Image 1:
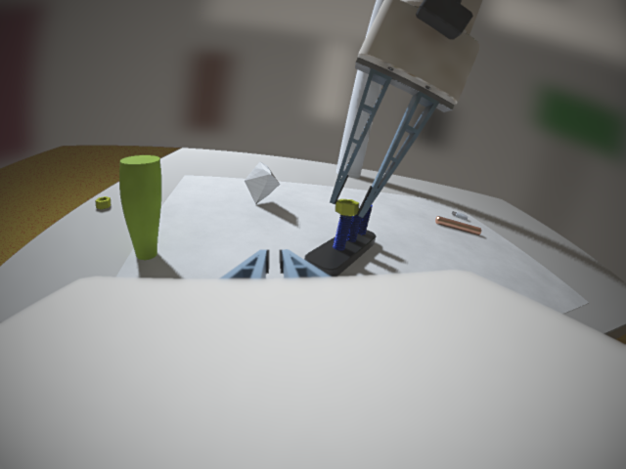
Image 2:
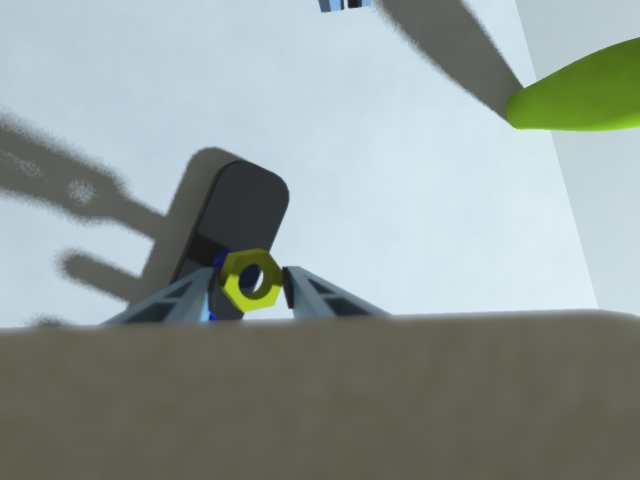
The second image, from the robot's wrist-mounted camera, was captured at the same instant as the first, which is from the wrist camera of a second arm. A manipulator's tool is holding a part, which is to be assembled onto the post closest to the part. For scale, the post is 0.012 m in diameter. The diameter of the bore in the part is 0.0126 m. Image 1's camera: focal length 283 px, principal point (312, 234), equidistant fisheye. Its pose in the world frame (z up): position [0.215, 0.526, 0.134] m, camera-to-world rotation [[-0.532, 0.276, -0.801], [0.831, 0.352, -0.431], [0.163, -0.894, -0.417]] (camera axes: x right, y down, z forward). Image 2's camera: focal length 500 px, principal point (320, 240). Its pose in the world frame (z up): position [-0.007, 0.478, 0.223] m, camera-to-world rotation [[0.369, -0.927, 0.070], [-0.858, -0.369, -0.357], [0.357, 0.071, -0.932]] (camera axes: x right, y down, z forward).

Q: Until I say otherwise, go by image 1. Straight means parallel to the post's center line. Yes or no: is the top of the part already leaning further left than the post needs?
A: yes
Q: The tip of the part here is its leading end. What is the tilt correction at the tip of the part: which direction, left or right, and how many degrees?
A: Left, 6°
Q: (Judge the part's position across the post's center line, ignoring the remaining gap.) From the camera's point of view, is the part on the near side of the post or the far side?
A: The far side.
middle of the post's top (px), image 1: (346, 215)
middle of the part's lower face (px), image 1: (346, 212)
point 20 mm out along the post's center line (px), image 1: (350, 194)
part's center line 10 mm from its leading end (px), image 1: (347, 202)
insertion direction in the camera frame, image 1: [-0.16, 0.89, 0.42]
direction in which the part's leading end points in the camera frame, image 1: [-0.07, 0.92, 0.39]
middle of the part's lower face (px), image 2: (246, 277)
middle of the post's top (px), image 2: (244, 273)
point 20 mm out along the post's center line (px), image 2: (257, 281)
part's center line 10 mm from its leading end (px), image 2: (255, 281)
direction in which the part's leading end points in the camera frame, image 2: [-0.45, -0.09, 0.89]
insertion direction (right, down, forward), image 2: [-0.36, -0.07, 0.93]
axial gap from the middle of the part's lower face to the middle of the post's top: 2.5 mm
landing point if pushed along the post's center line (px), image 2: (244, 276)
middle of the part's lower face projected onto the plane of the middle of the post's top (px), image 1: (346, 214)
